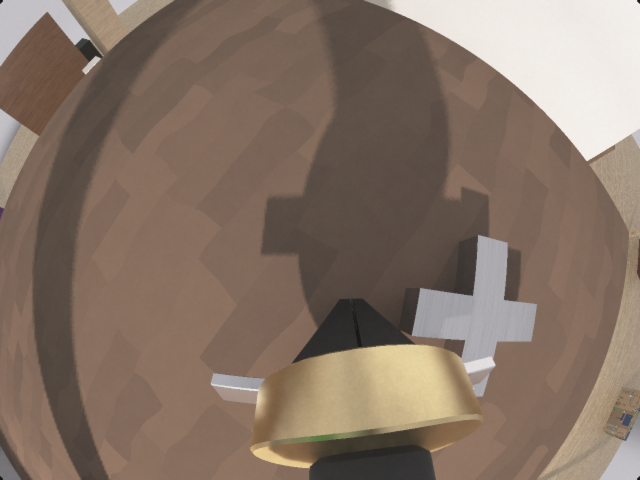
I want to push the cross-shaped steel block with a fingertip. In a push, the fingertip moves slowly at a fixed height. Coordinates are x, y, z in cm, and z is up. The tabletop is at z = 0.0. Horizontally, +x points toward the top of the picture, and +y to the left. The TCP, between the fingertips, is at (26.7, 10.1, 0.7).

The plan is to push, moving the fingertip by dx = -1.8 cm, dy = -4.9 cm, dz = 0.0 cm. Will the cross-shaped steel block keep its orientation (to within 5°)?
No.

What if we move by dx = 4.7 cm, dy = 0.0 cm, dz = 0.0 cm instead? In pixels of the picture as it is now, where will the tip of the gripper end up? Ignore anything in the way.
(349, 217)

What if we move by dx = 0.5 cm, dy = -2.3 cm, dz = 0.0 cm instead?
(391, 291)

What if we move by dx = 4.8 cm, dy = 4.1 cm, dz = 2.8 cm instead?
(267, 198)

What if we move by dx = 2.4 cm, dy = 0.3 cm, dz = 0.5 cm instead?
(344, 257)
